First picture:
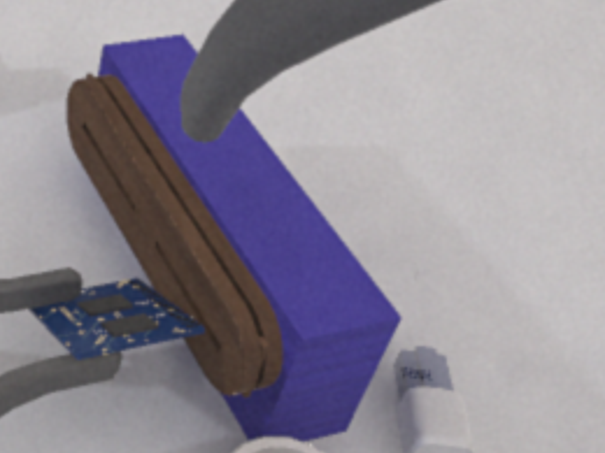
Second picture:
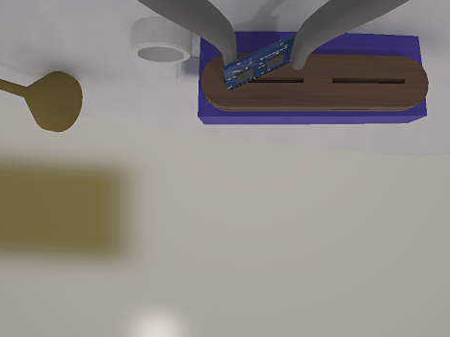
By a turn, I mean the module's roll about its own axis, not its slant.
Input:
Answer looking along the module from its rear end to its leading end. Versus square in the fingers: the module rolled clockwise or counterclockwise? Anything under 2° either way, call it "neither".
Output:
Counterclockwise
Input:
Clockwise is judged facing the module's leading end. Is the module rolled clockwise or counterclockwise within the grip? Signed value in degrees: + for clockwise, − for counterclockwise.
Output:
+26
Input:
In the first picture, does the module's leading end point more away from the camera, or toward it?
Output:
Away
